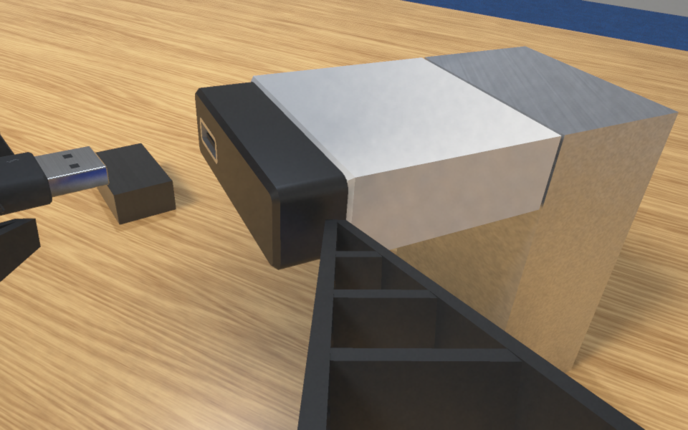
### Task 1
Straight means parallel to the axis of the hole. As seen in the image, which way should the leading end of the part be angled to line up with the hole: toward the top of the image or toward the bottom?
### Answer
bottom
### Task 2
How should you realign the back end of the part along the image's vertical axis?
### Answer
Tilt it up
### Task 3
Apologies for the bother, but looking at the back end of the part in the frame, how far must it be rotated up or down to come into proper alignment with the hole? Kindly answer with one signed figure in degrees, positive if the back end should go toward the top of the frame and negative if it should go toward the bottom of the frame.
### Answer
+3°
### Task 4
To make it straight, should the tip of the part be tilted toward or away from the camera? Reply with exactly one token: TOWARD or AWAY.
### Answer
TOWARD
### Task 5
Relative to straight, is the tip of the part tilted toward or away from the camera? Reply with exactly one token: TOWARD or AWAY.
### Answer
AWAY
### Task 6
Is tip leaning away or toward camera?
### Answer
away
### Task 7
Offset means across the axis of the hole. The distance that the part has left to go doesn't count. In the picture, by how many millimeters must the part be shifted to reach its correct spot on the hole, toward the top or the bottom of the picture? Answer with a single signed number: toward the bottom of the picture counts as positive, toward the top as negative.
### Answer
-2 mm
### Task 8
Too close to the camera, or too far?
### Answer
Too close.
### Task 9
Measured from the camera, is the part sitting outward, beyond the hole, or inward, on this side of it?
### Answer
Inward
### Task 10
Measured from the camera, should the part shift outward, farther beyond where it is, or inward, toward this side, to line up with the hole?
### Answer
Outward
